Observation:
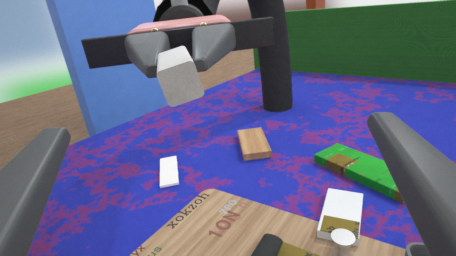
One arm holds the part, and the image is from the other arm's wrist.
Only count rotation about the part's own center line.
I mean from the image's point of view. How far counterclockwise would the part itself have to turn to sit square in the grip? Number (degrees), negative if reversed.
-11
